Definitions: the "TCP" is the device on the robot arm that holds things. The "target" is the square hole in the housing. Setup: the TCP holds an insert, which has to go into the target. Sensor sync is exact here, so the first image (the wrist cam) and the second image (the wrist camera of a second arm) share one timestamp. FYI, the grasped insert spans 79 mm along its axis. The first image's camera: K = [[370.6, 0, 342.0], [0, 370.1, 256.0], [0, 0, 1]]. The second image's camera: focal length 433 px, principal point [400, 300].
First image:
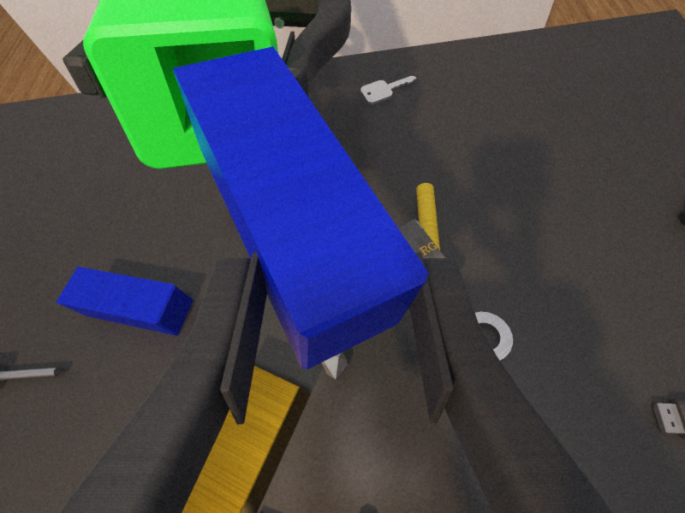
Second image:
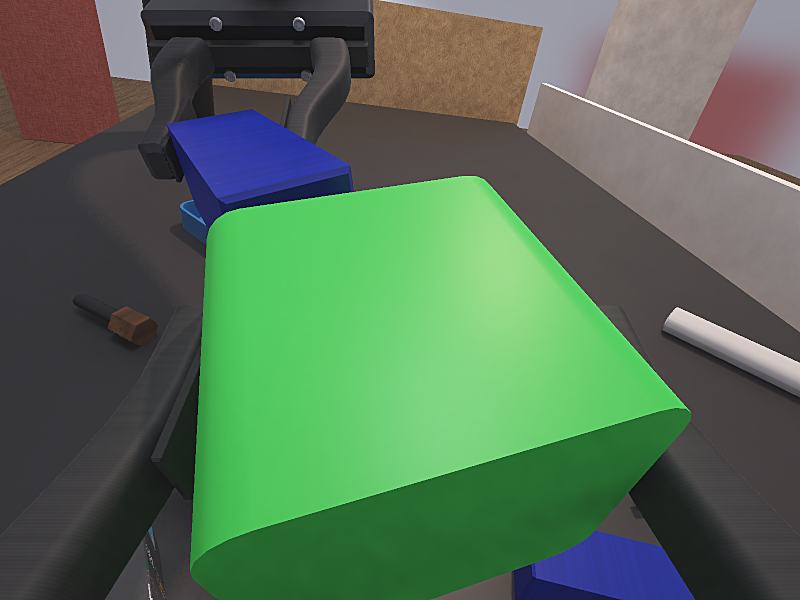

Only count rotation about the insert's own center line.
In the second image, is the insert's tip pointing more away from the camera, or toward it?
toward

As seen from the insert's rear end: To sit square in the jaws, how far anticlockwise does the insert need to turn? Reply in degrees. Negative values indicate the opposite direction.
5

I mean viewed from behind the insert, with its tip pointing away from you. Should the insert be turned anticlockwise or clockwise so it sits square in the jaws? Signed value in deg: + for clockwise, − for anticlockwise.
-5
